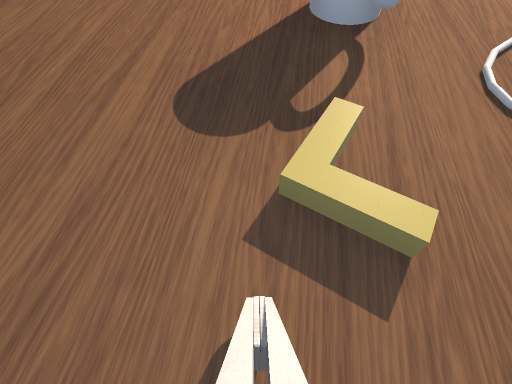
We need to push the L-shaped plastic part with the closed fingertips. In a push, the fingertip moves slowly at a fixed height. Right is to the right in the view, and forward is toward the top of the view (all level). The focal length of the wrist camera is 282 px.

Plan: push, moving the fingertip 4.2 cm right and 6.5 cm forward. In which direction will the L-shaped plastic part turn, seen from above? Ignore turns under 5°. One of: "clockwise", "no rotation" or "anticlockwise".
no rotation
